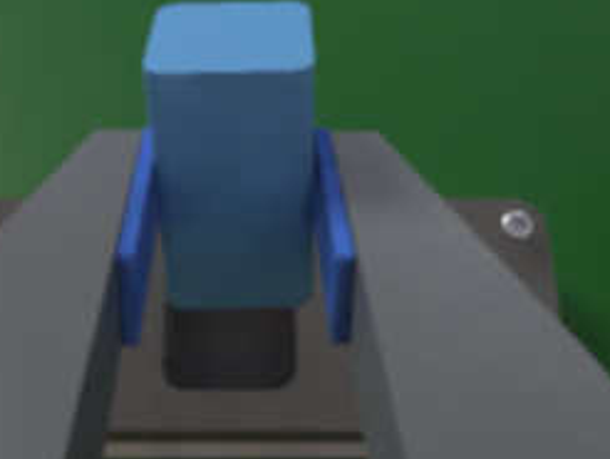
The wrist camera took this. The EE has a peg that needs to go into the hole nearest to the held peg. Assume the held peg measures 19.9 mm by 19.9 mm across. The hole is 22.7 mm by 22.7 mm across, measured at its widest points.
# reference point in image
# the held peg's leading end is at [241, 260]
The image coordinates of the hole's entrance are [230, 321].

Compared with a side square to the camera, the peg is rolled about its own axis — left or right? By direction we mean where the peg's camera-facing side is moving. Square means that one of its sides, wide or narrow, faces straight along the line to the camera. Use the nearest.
left

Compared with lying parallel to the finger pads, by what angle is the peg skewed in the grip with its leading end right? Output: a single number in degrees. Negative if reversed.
+3

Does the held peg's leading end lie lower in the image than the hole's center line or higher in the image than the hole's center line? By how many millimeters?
2.3 mm higher

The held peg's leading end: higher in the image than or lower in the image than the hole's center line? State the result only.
higher

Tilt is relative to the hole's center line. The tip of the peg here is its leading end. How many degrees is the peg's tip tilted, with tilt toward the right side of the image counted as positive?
2°

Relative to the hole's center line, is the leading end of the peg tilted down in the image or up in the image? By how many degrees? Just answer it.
34° down

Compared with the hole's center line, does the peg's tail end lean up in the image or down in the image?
up

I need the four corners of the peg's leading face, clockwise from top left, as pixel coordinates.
[178, 220], [308, 217], [314, 307], [165, 309]

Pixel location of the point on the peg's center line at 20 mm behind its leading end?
[235, 141]

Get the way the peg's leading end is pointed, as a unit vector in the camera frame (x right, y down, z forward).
[0.03, 0.86, 0.51]

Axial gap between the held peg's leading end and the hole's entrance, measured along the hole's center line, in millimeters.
Can't tell exactly when looking along the axis: about 19 to 35 mm. A look from the side would help.

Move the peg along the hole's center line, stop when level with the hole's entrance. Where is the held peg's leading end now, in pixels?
[244, 307]
